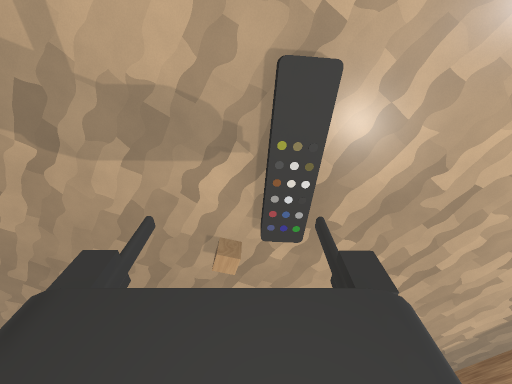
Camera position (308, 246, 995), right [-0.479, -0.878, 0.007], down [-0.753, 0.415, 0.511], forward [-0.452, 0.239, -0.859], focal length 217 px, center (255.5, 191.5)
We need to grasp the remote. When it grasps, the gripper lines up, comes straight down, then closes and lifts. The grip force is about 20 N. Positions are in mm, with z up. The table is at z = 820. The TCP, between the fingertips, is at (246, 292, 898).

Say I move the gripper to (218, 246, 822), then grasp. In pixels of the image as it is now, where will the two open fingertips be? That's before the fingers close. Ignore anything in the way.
(251, 168) and (354, 168)

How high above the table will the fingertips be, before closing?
2 mm

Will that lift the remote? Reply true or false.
true

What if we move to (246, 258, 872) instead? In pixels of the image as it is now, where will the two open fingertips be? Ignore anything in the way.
(212, 174) and (355, 175)

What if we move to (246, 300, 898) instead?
(144, 226) and (301, 227)

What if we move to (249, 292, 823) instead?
(186, 162) and (292, 163)

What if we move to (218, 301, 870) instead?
(186, 228) and (307, 228)

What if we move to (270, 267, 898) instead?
(160, 166) and (345, 168)

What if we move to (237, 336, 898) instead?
(110, 257) and (253, 257)

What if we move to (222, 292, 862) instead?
(195, 213) and (314, 213)
